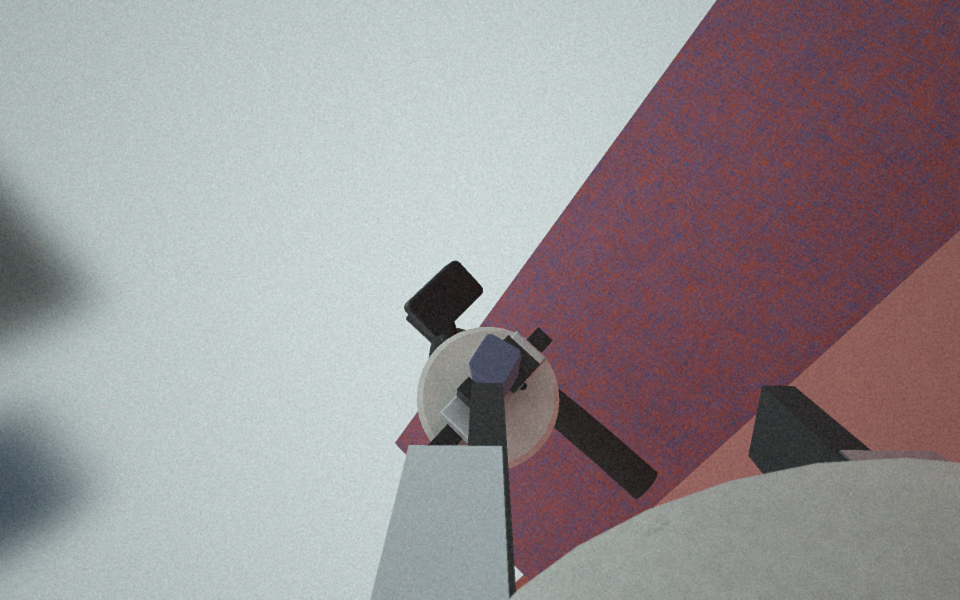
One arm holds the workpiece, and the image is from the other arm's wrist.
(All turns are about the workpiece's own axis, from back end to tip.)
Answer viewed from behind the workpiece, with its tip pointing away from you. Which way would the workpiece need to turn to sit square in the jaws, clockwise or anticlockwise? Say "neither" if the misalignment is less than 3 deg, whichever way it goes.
Anticlockwise
